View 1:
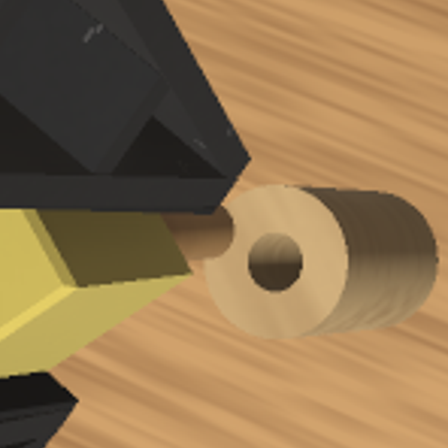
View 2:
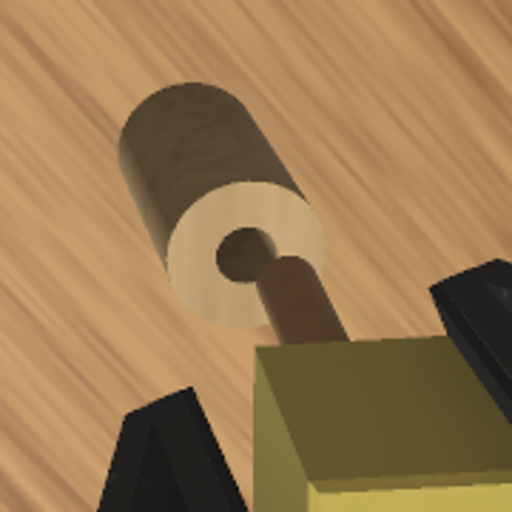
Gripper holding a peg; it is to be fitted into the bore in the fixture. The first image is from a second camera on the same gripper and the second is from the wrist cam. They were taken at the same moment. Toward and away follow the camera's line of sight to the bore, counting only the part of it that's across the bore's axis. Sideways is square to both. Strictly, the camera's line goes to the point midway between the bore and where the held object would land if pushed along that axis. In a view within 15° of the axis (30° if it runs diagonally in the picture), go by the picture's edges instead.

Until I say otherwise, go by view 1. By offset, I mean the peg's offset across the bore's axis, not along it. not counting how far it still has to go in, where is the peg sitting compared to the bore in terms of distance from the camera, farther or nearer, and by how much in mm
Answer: farther, 0.9 mm
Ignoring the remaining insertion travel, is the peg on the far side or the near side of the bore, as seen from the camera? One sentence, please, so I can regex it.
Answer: It is on the far side.
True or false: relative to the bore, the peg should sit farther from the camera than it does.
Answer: False
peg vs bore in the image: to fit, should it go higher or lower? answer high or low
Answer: low
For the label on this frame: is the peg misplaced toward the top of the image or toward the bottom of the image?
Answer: Top
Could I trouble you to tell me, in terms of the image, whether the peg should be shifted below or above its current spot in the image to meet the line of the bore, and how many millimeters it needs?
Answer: Below, 2.4 mm
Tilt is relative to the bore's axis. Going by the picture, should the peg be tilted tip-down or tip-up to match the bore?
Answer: tip-down
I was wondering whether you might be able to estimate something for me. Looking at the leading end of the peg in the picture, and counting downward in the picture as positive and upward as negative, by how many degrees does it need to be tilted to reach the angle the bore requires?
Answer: +2.3°
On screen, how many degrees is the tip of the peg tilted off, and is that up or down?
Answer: 2.3°, up
